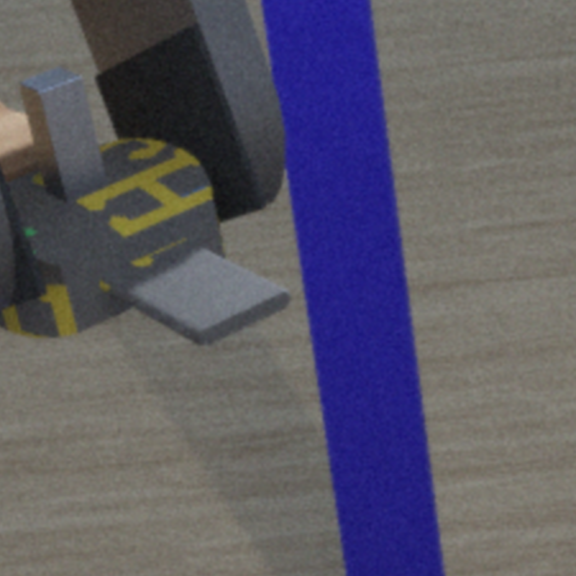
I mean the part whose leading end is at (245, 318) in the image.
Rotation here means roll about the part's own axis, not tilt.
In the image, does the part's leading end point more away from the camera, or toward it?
Toward
